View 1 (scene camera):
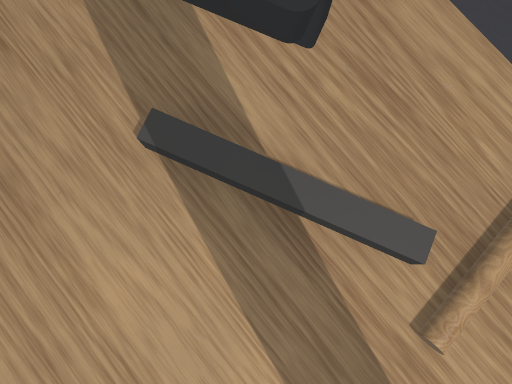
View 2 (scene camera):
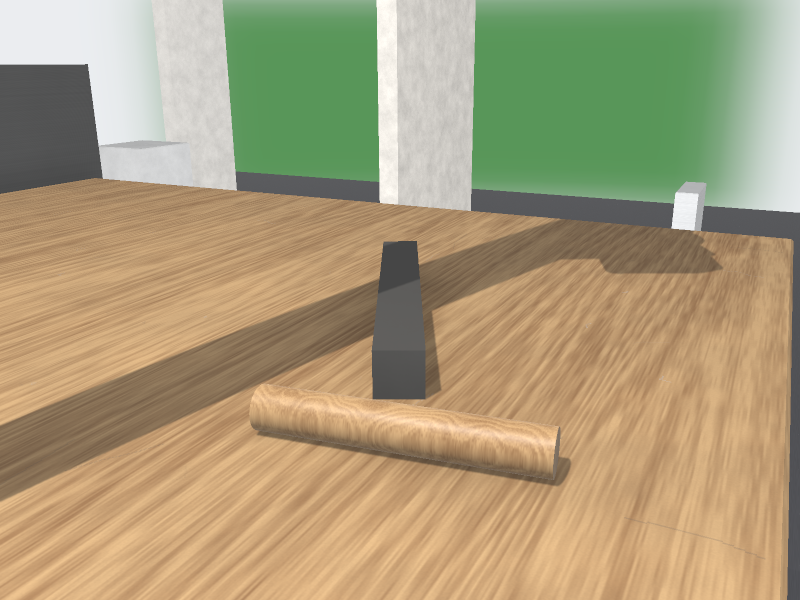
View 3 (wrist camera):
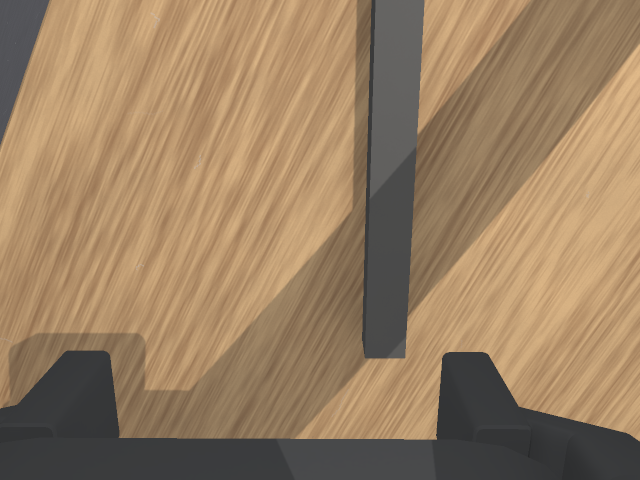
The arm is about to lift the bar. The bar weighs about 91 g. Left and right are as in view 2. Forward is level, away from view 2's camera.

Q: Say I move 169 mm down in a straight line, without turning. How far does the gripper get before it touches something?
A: About 161 mm
